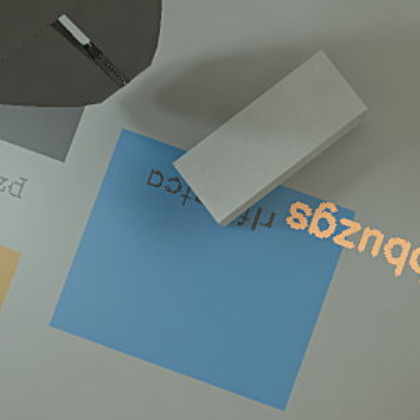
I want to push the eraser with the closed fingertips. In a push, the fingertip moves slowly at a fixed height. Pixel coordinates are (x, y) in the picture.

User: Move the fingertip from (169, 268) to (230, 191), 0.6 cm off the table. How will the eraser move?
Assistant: It slides along with almost no turn.
